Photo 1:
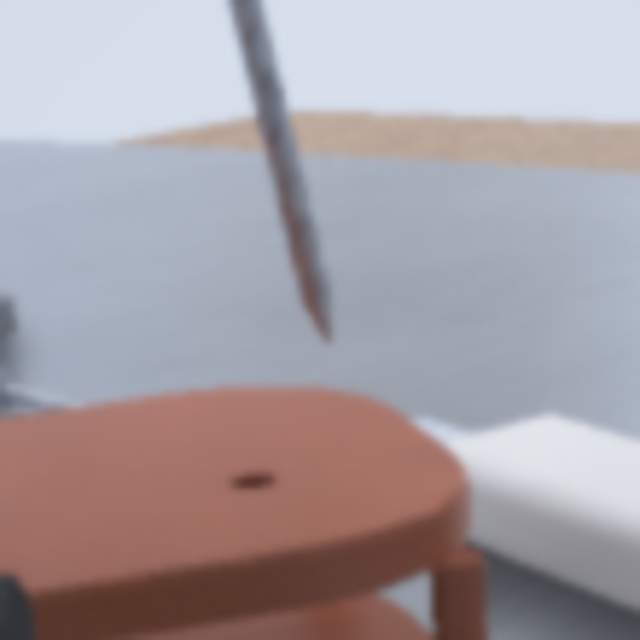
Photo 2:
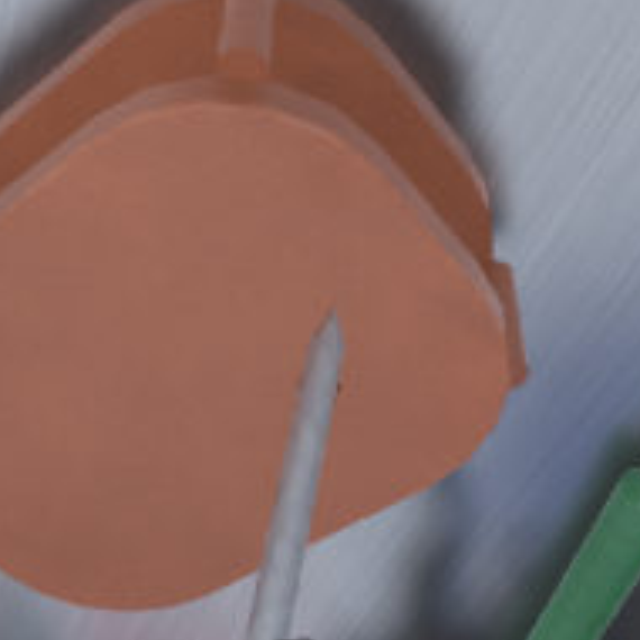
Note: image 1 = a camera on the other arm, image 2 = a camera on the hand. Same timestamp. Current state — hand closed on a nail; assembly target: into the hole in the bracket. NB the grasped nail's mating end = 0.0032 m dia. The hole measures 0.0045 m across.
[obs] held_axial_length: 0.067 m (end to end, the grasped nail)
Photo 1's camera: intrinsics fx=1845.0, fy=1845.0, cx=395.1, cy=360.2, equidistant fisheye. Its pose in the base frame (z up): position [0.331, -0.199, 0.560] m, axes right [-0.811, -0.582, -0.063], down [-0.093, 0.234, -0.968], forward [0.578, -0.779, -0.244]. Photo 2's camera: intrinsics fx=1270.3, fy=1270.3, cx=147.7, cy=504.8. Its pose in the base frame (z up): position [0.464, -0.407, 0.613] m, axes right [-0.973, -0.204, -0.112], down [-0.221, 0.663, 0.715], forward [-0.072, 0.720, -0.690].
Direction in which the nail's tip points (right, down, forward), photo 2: [0.23, -0.78, 0.59]
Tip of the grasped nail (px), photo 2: [334, 309]
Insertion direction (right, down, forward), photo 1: [0.06, 0.97, 0.24]
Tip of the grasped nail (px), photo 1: [327, 342]

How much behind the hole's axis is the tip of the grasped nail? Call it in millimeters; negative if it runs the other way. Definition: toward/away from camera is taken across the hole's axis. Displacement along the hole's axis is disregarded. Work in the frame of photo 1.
15.3

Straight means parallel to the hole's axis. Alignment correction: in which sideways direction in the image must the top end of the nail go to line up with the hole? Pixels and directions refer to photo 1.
Right
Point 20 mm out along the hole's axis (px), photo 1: [236, 269]
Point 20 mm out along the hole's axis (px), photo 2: [314, 523]
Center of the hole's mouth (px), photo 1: [254, 481]
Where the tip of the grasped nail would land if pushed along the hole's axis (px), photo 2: [335, 252]
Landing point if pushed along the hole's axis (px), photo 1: [334, 428]
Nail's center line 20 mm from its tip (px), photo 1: [281, 149]
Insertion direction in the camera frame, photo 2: [0.11, -0.71, 0.69]
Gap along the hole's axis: 9.0 mm

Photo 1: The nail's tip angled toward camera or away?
away

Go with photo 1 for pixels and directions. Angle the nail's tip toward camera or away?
toward
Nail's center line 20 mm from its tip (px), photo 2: [300, 474]
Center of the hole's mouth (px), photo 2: [318, 387]
